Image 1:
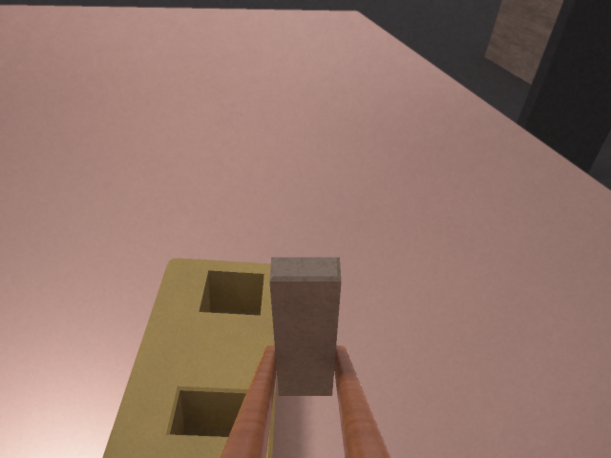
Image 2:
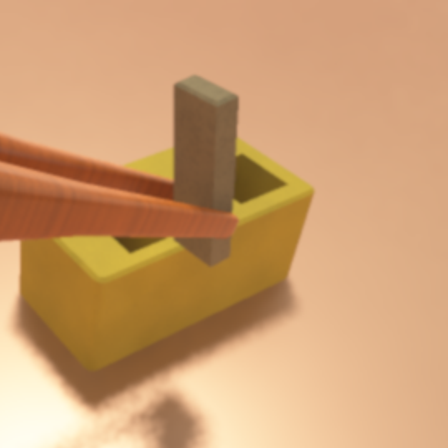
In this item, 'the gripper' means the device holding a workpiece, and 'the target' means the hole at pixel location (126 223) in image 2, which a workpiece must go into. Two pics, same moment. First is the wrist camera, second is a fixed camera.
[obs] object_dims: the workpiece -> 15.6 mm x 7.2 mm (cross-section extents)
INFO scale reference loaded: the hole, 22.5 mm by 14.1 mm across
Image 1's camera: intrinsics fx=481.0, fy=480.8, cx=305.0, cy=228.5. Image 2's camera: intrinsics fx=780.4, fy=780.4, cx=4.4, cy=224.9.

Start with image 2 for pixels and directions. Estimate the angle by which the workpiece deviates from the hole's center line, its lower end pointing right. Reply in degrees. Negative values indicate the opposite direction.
8
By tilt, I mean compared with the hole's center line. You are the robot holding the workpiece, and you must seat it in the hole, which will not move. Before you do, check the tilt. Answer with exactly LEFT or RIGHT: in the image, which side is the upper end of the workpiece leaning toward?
LEFT
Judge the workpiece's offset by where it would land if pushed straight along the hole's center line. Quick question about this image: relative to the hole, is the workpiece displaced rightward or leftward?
It's displaced rightward.
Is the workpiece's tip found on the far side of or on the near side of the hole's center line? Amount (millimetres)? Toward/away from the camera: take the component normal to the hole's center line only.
near side, 13.9 mm
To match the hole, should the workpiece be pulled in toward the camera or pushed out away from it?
Pushed out
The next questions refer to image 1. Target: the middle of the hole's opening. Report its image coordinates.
(213, 411)
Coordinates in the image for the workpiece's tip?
(305, 385)
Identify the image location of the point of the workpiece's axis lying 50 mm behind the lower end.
(305, 274)
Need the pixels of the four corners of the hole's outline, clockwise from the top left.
(179, 388), (254, 392), (250, 436), (169, 433)
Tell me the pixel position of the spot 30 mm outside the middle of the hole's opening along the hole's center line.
(210, 345)
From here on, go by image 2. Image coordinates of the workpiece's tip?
(201, 250)
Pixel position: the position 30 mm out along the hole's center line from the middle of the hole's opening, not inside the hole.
(136, 142)
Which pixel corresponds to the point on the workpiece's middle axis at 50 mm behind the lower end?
(205, 97)
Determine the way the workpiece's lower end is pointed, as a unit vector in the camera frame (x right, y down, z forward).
[0.13, 0.78, 0.61]
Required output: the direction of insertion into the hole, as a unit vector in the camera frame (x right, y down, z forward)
[0.00, 0.78, 0.63]
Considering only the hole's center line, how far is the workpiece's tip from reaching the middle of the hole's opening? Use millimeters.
5.8 mm
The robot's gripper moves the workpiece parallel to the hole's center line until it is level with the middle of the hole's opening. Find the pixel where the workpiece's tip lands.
(197, 265)
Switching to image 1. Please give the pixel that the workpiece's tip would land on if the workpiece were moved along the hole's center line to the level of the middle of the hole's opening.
(303, 397)
